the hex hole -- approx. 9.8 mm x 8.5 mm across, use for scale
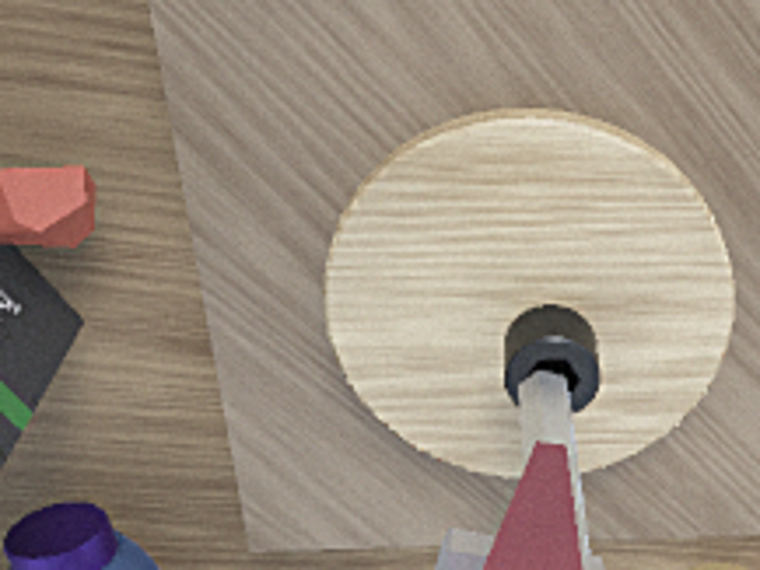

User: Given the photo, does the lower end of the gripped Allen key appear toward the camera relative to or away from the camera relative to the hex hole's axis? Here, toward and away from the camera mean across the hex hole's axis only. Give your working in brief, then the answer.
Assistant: Tip at [544, 390], hex hole at [552, 380]
Gap along the axis ≈ 0.3 mm
Pushed straight in, it lands at [544, 389]
Its miss has a component of 8.7 px away from the camera
Scale that way ≈ 4.92 px/mm
Offset = 8.7 / 4.92 = 1.8 mm
=> away

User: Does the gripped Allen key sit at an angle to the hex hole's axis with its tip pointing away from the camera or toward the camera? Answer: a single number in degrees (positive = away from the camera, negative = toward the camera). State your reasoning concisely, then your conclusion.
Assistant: Tip at [544, 390]
10 mm back along its center line: [547, 423]
If it were straight, that would be at [545, 422]
The difference has a component of 1.8 px away from the camera
At about 5.0 px/mm, that's 1.8 / 5.0 = 0.4 mm
Its back end leans asin(0.4 / 10) = 2° that way, so its tip points toward the camera
=> -2

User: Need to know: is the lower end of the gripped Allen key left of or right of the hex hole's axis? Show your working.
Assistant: Tip at [544, 390], hex hole at [552, 380]
Gap along the axis ≈ 0.3 mm
Pushed straight in, it lands at [544, 389]
Its miss has a component of 9.3 px left
Scale that way ≈ 5.83 px/mm
Offset = 9.3 / 5.83 = 1.6 mm
=> left

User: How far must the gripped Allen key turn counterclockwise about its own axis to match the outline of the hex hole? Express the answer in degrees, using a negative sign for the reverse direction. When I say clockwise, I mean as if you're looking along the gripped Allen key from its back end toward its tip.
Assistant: 18
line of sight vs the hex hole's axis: 31°
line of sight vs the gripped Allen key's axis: 34°
